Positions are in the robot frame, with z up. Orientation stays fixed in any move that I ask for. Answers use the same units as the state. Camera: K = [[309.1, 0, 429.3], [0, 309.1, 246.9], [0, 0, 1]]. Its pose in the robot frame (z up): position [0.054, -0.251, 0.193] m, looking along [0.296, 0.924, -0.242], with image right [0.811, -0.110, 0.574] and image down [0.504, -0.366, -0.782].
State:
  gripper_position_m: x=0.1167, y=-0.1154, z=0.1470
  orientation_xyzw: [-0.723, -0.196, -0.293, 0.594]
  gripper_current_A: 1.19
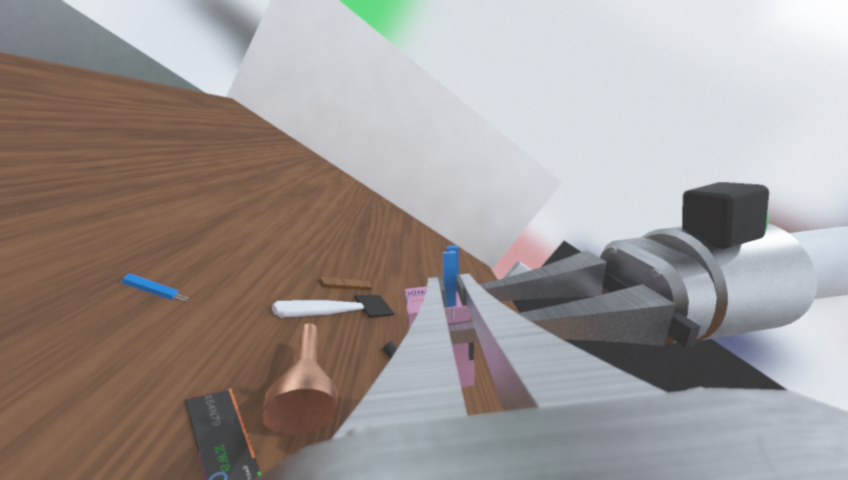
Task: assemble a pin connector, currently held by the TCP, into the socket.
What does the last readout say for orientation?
[-0.723, -0.196, -0.293, 0.594]
